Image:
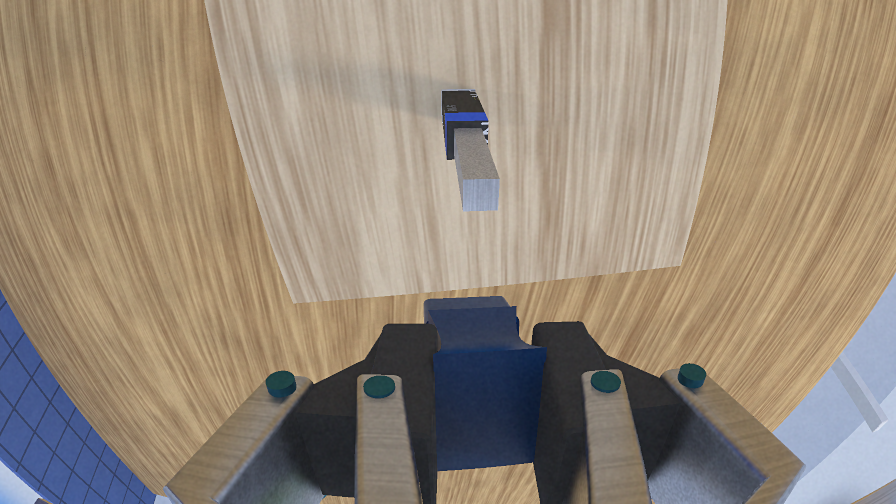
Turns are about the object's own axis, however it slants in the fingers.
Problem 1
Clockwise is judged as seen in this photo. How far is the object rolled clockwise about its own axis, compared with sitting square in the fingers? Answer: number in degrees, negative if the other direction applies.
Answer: -1
